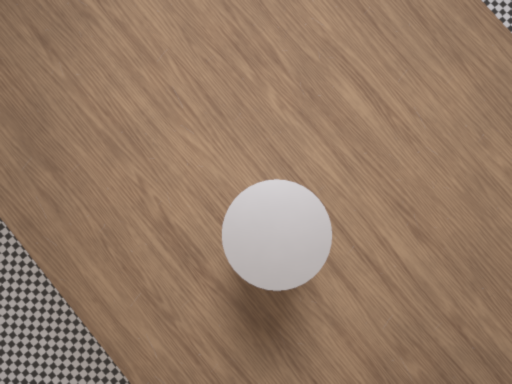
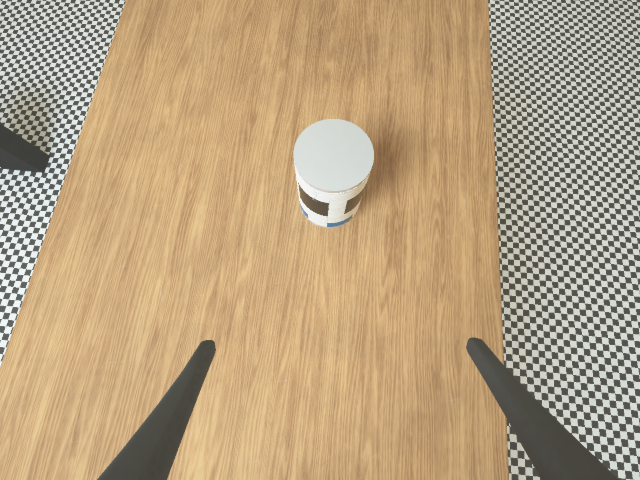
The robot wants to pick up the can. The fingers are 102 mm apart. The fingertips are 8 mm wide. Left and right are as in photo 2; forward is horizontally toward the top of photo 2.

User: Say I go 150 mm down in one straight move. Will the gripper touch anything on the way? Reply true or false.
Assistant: false
